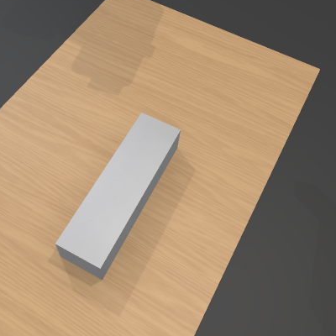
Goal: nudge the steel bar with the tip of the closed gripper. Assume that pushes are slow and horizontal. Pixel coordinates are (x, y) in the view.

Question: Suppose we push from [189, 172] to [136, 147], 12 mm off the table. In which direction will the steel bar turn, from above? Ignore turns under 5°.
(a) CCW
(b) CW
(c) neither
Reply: a
